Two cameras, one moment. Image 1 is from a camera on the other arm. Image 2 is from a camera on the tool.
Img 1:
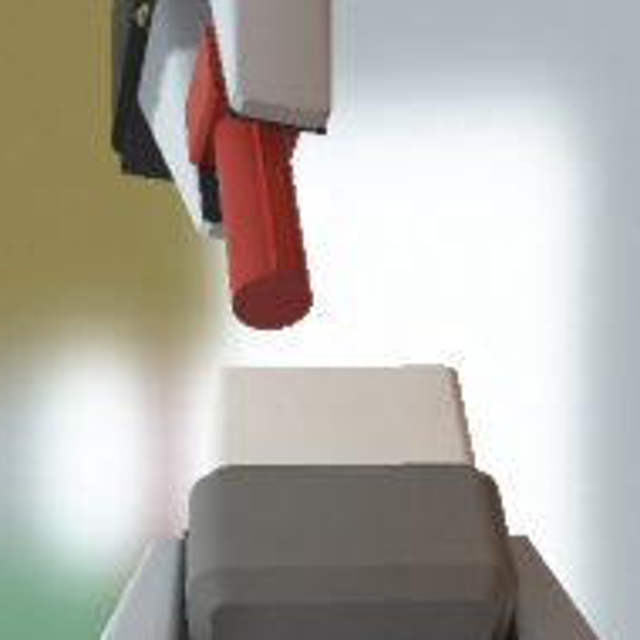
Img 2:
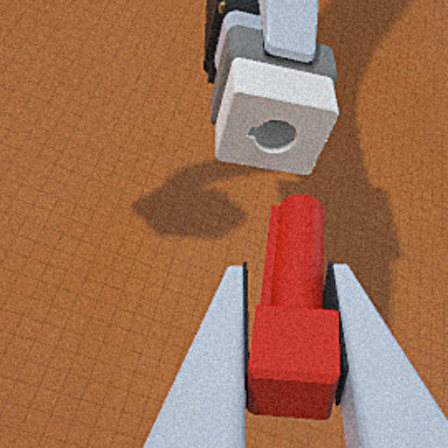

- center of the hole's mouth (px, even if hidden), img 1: (329, 460)
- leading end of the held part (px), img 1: (272, 303)
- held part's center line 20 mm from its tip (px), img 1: (257, 188)
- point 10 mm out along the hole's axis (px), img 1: (323, 392)
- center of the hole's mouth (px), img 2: (275, 136)
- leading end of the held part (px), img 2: (301, 211)
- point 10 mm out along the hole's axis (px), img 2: (277, 165)
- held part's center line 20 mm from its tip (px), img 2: (297, 283)
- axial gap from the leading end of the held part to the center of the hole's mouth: 28 mm
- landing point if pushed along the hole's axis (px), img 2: (291, 123)
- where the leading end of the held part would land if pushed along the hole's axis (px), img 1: (279, 479)

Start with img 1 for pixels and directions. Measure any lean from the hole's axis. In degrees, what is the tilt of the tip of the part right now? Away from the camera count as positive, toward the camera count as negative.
+9°

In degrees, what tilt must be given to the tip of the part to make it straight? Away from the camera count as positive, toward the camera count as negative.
-9°

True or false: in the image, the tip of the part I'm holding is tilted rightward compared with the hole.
True

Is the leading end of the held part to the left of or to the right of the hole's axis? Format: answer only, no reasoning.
left

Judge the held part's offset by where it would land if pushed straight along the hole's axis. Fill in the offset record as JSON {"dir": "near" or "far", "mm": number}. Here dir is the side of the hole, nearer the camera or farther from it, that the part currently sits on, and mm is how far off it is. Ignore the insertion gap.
{"dir": "far", "mm": 2}

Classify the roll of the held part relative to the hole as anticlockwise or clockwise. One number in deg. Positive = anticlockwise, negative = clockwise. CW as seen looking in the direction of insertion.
+14
